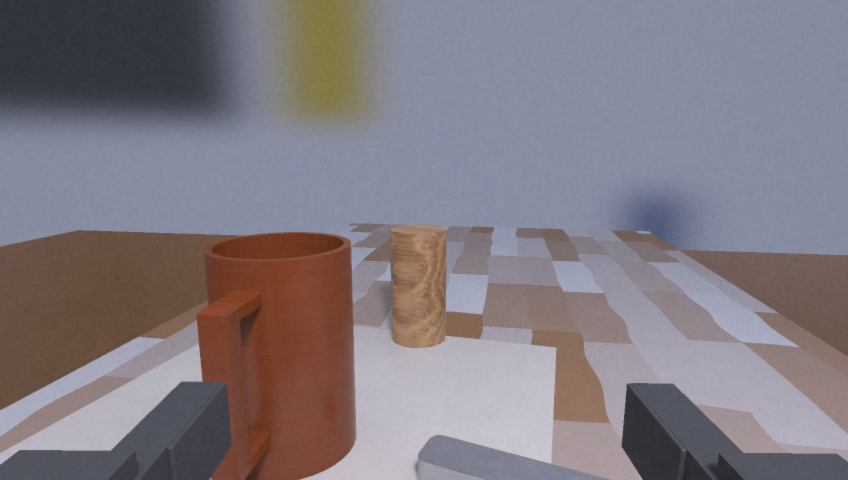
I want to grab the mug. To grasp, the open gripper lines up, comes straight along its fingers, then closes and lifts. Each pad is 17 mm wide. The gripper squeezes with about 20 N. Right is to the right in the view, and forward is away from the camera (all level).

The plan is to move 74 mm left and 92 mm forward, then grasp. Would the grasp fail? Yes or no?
No

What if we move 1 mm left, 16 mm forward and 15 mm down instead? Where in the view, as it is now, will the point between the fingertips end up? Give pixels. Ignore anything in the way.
(422, 433)

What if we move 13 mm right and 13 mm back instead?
(487, 447)

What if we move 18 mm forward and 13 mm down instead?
(425, 421)

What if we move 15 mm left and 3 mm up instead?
(365, 402)

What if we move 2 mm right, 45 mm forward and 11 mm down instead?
(430, 371)

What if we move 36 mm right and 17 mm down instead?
(570, 477)

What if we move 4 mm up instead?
(426, 398)
